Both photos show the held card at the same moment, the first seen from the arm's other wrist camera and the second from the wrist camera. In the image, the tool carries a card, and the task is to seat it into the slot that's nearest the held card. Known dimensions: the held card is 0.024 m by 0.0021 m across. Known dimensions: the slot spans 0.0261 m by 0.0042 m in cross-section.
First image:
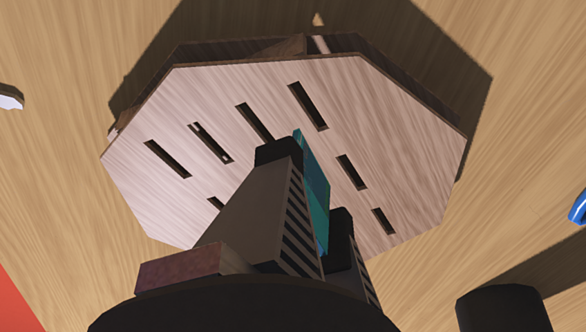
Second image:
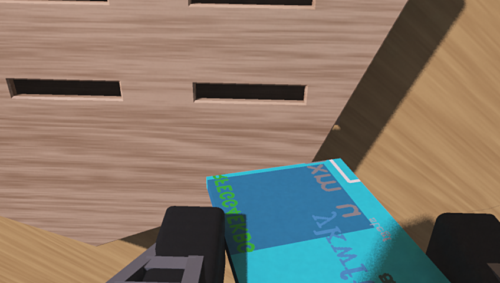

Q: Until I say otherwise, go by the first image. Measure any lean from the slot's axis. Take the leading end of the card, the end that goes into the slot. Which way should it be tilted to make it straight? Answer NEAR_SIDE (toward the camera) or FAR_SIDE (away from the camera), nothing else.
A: NEAR_SIDE
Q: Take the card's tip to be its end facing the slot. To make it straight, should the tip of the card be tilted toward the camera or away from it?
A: The tip should be tilted 16° toward the camera.
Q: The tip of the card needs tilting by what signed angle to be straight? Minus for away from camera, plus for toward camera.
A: +16°
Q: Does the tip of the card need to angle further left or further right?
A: Further left
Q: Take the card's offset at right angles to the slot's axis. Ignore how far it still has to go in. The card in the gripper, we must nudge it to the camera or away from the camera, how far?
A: Away from the camera, 5.6 mm.
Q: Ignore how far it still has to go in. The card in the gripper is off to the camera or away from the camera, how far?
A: To the camera, 5.6 mm.
